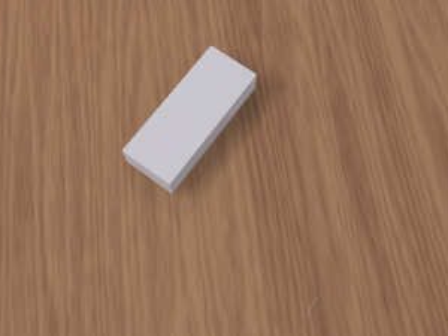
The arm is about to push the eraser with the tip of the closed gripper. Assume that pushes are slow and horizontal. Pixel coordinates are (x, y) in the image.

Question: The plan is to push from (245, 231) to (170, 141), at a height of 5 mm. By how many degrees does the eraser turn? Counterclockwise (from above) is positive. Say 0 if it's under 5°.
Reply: -20
